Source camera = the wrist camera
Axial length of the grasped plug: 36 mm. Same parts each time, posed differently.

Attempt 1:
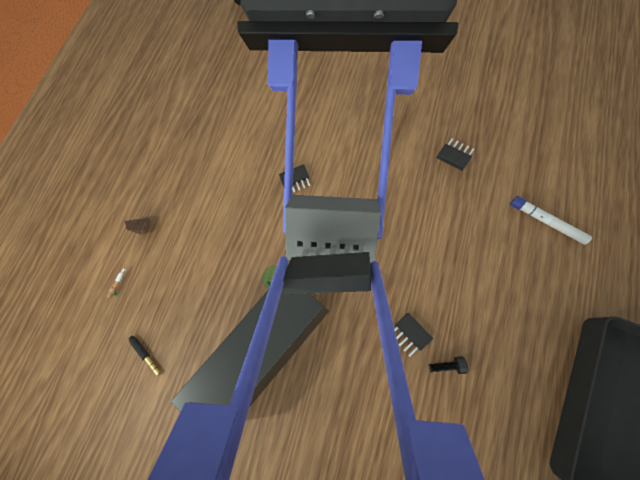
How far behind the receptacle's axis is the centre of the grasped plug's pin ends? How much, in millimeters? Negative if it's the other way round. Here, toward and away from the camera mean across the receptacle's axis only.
+1
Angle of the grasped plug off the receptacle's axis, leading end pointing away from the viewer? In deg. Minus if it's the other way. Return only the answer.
-1.5
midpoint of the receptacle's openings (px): (328, 245)

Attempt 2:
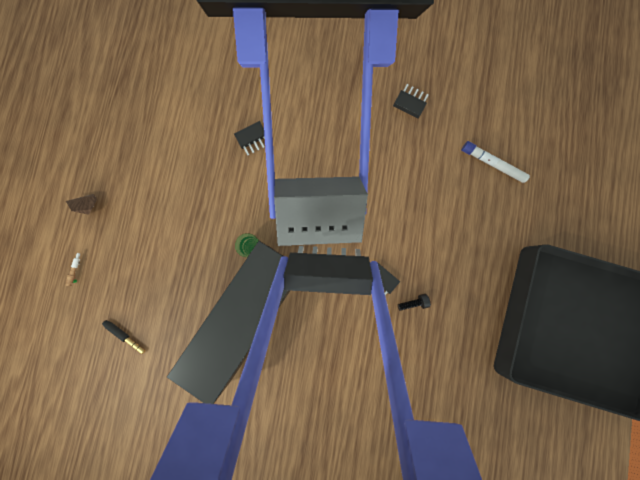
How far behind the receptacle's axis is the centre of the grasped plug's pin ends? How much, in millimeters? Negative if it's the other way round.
+6
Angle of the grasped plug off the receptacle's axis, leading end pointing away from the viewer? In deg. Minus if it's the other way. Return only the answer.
+11.2
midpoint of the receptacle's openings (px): (318, 228)

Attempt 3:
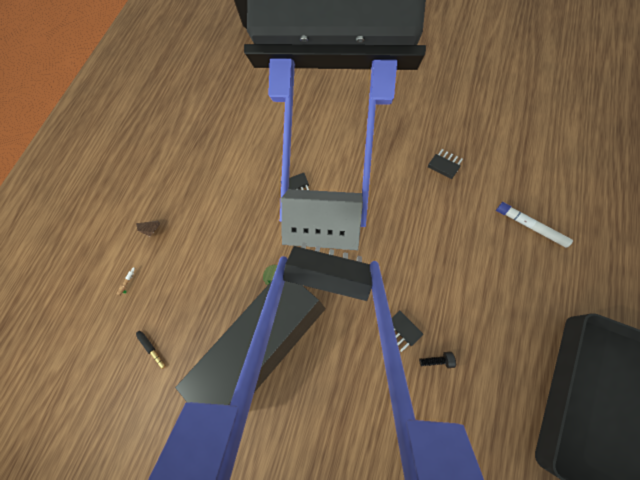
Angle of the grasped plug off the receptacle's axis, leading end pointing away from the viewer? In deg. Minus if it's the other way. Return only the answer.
+0.2
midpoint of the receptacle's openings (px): (318, 231)

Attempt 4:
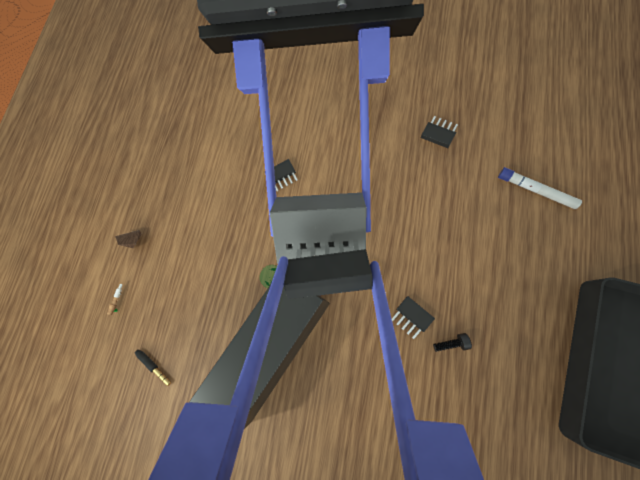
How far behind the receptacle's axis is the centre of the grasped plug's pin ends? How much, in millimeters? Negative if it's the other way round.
+1
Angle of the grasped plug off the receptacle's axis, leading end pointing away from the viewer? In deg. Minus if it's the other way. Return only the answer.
-1.9
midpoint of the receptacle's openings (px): (317, 245)

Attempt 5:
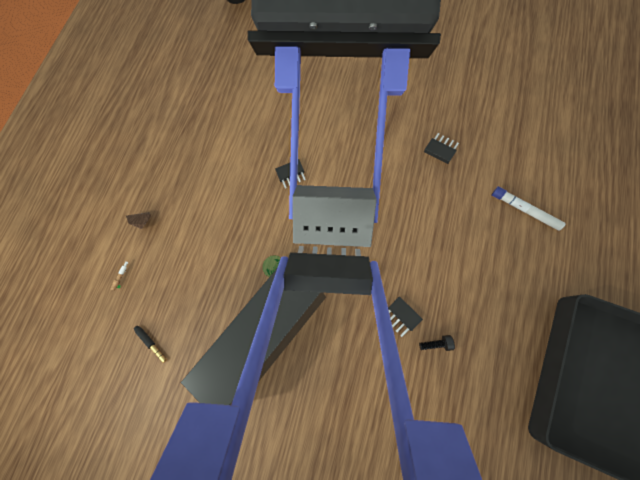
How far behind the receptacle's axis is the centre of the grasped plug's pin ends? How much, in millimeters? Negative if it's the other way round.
0
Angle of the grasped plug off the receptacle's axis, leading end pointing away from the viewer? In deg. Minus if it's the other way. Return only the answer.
0.0
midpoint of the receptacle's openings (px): (330, 229)

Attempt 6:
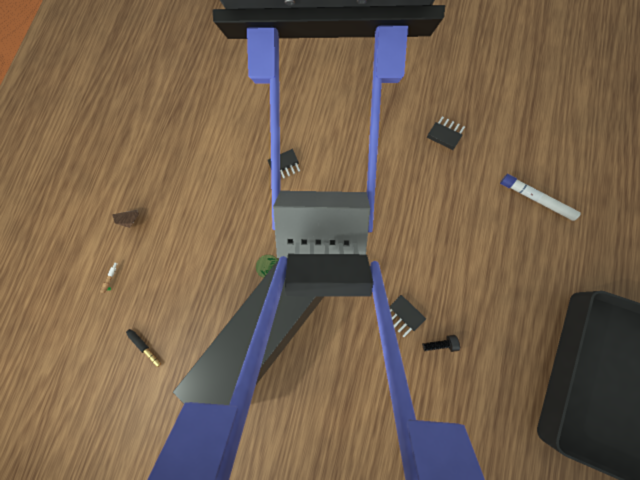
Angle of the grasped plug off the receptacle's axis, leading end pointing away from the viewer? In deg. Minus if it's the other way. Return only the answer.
-6.2
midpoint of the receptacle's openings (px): (318, 242)

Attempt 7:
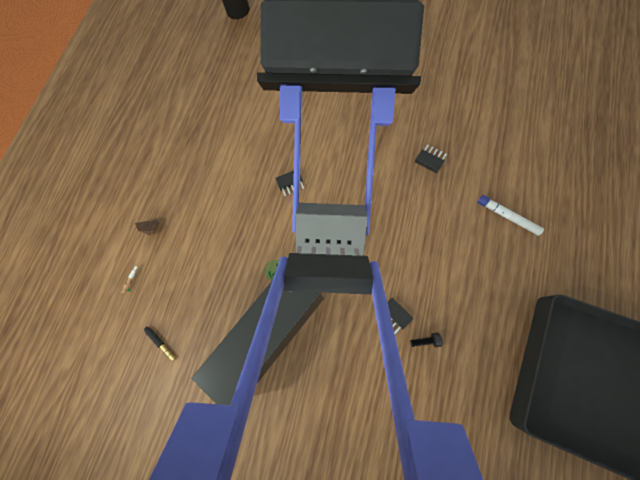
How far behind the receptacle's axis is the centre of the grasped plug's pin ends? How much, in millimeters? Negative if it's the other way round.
-21
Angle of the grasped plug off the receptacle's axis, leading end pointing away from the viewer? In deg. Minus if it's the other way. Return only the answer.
-0.1
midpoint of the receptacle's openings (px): (328, 241)
